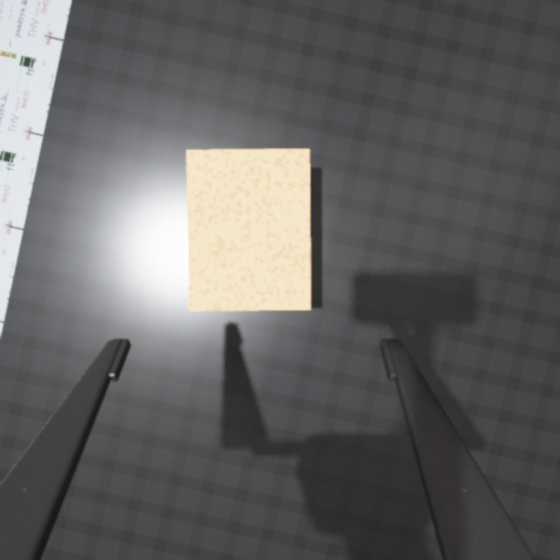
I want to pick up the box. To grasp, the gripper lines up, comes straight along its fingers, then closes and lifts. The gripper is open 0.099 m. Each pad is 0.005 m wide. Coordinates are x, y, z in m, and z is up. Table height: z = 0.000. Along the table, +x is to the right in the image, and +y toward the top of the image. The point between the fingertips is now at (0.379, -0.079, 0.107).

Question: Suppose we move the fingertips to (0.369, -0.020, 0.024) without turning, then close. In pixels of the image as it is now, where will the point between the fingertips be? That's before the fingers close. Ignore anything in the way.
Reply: (248, 220)

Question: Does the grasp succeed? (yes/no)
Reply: yes

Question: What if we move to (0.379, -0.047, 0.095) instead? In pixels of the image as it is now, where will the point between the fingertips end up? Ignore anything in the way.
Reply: (257, 260)

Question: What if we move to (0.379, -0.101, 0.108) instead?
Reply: (255, 396)

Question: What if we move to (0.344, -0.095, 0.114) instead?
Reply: (163, 385)

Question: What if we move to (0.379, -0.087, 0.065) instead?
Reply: (259, 339)

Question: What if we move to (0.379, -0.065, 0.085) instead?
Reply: (258, 299)

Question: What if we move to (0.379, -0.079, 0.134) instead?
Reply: (249, 356)

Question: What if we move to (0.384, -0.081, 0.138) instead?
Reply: (263, 364)

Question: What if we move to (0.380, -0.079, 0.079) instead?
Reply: (261, 329)
